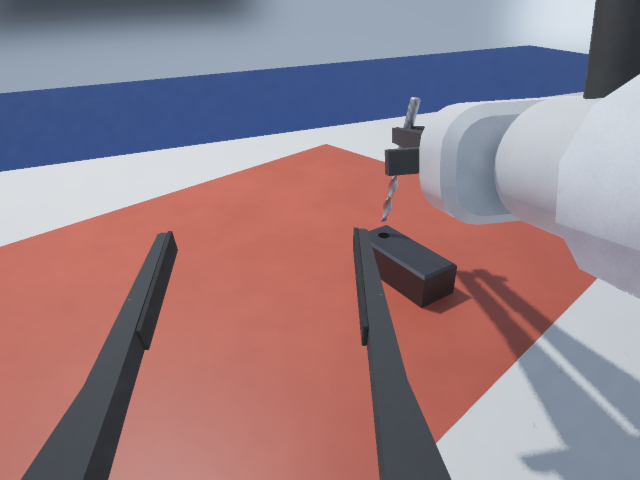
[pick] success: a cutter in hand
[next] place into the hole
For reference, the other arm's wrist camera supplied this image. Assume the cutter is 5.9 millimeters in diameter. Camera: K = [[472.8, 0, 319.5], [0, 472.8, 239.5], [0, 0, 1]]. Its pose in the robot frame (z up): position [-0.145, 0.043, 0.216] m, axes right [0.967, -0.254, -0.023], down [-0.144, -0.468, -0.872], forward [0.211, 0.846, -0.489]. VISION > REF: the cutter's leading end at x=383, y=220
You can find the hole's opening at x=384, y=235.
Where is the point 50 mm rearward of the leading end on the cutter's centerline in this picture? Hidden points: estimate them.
x=402, y=148

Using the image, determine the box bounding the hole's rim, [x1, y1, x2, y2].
[378, 232, 390, 238]

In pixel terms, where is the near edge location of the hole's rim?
x=384, y=238

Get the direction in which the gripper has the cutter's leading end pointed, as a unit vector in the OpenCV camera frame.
[-0.17, 0.87, 0.46]

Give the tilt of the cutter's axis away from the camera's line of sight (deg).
66 degrees

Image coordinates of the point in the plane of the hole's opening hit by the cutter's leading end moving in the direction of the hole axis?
x=383, y=233

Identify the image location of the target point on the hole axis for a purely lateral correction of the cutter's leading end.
x=384, y=222

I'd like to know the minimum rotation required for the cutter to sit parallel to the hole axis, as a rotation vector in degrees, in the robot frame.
[-2, -11, 0]

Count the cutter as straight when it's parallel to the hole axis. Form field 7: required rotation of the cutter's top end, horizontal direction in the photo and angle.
Left, 11°

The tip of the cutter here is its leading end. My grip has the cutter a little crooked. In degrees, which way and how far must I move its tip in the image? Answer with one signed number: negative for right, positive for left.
-11°

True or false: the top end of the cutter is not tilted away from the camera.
False

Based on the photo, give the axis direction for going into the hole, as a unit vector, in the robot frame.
[0.00, 0.00, -1.00]

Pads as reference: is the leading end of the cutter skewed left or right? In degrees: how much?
left, 11 degrees
